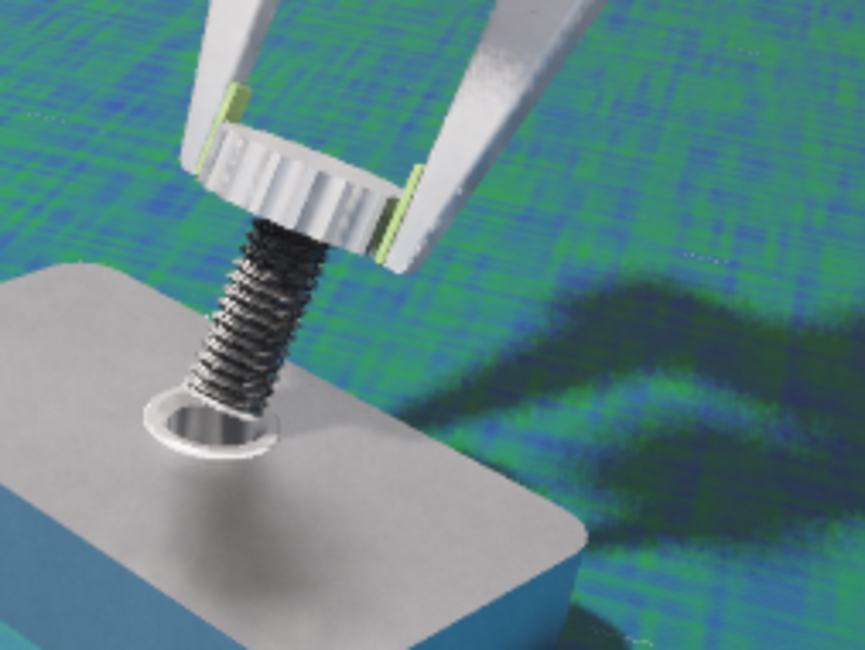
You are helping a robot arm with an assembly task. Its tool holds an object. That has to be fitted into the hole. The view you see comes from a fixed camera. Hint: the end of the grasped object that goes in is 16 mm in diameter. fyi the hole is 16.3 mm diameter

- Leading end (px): (222, 403)
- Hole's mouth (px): (212, 417)
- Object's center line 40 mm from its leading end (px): (308, 195)
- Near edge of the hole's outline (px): (209, 439)
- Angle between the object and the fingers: 0°
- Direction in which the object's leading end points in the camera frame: [-0.35, 0.90, 0.25]
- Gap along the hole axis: 3.8 mm
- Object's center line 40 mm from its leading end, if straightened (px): (251, 198)
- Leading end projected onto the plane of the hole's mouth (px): (219, 421)
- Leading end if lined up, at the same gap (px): (215, 399)

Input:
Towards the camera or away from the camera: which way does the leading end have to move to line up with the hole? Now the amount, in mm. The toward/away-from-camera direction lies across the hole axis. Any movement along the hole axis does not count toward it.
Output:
Away, 1.0 mm

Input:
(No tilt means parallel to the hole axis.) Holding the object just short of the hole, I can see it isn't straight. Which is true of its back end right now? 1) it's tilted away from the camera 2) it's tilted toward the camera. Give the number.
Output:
1

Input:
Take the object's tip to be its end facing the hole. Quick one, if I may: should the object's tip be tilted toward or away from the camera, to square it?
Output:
Away
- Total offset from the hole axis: 1.7 mm
